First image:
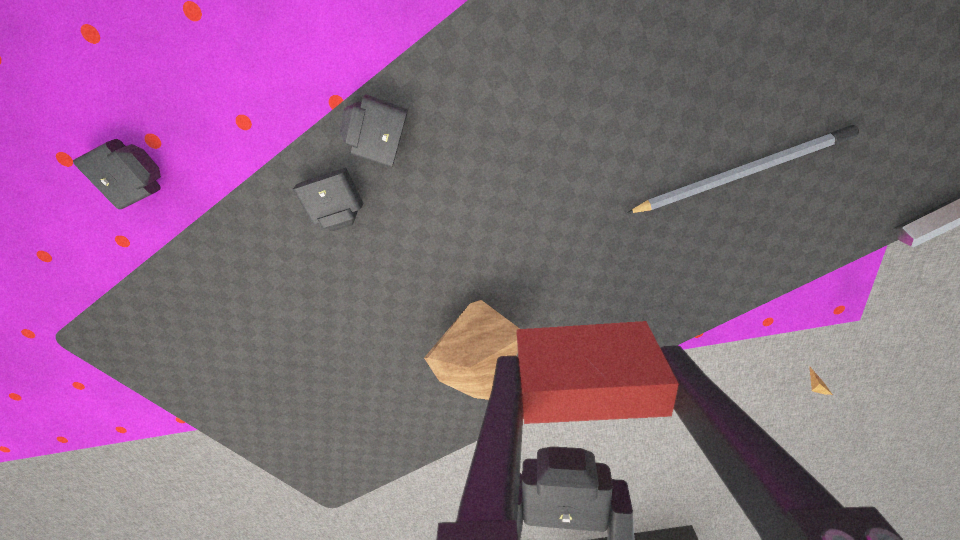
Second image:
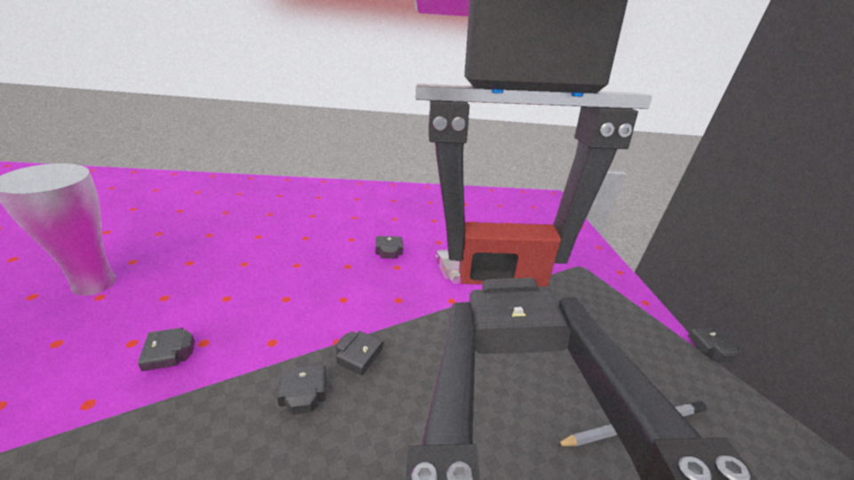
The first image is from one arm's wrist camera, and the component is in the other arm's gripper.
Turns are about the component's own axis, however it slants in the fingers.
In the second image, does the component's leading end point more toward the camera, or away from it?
Away
